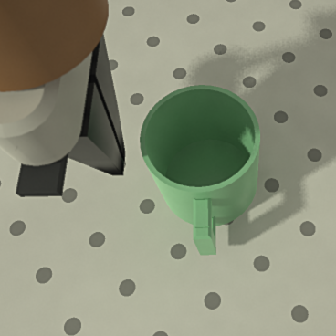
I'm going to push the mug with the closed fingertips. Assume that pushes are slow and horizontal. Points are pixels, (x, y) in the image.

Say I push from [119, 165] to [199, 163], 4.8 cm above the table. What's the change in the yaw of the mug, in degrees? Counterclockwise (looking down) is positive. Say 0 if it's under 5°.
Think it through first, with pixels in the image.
In the image, it goes mostly right.
The center of mass is at [206, 171]. Projected to the push's height, it's at [204, 164].
The push's line passes through the center of mass.
Pushing right, through the center of mass, slides it with almost no turn.
Answer: 0
